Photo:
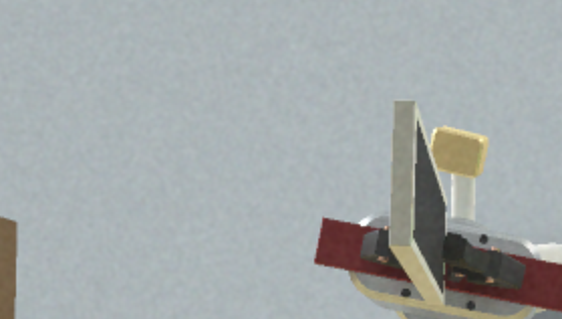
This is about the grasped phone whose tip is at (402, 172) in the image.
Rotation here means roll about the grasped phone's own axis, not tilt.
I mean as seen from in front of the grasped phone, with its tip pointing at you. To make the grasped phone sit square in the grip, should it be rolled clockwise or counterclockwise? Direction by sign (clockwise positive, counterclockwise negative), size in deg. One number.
10
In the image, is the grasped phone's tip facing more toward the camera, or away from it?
Toward
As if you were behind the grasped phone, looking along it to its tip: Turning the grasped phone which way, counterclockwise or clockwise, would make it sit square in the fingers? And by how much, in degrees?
10° counterclockwise
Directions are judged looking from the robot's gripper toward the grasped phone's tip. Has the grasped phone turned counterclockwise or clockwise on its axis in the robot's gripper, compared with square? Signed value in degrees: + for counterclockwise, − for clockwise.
-10
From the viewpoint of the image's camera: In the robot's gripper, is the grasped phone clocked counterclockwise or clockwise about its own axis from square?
Counterclockwise
